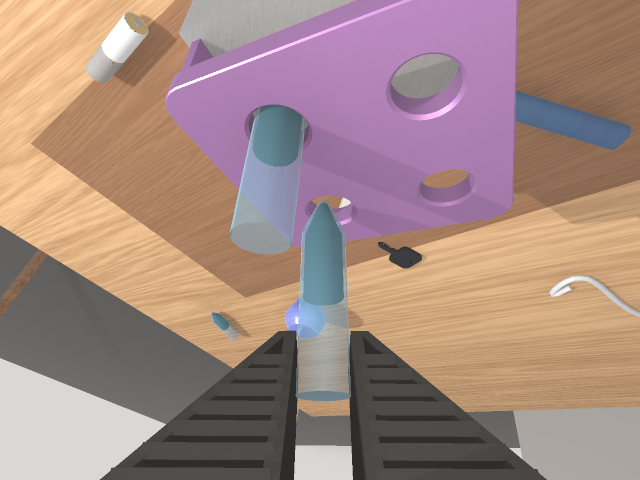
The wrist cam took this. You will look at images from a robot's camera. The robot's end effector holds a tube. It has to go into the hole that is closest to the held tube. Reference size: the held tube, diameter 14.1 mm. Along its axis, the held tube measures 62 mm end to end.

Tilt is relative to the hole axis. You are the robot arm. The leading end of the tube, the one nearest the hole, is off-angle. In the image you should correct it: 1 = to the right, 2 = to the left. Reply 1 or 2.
1
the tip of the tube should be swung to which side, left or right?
right
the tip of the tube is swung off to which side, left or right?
left
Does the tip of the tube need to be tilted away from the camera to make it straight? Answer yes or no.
no
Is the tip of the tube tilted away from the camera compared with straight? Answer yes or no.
yes
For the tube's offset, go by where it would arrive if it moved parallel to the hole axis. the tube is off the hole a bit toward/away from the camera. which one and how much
toward, 4.9 mm
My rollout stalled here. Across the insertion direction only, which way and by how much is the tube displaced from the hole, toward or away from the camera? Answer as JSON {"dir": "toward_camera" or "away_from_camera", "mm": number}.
{"dir": "toward_camera", "mm": 4.9}
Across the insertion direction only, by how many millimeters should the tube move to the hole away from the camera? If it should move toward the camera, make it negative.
+4.9 mm
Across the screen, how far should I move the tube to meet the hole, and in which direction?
2.8 mm to the right
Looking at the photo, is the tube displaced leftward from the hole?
Yes
